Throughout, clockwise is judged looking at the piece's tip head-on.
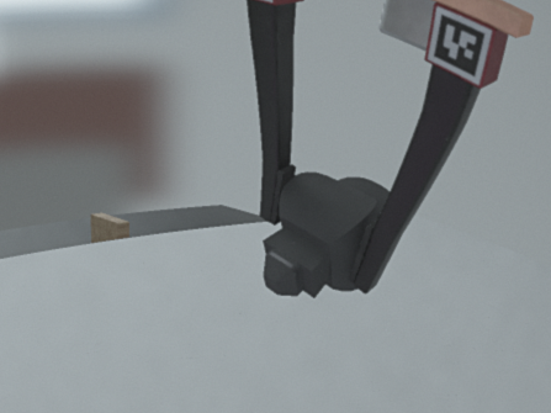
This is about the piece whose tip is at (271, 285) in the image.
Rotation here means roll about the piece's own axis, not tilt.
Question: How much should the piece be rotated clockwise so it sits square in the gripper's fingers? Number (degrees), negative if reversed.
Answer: 9
